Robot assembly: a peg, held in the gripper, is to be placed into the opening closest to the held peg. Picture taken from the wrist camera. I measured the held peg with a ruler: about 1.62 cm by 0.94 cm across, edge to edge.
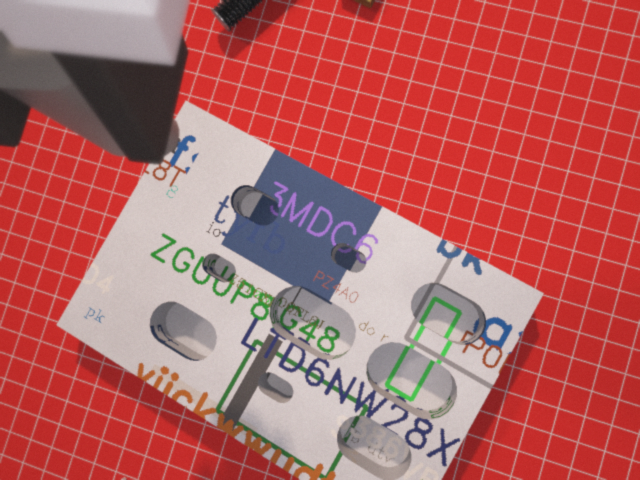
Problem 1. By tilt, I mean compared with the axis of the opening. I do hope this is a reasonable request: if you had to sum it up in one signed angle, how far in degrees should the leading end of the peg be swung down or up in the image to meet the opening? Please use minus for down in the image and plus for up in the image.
+3.3°
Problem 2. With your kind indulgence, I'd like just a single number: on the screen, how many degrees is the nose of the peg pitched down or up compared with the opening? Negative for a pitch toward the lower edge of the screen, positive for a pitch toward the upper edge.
-3.3°
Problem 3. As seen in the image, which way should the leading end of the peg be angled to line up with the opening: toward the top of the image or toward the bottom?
top
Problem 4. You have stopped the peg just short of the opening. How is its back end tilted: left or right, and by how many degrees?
Left, 2.5°
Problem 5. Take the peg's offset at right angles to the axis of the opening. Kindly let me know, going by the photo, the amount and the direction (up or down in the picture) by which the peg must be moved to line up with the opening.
Down, 2.0 mm
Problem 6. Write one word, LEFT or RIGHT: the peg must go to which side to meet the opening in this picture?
RIGHT
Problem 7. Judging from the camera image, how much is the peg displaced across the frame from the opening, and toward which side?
5.0 mm toward the left
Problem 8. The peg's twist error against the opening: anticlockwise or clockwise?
The twist error is anticlockwise.
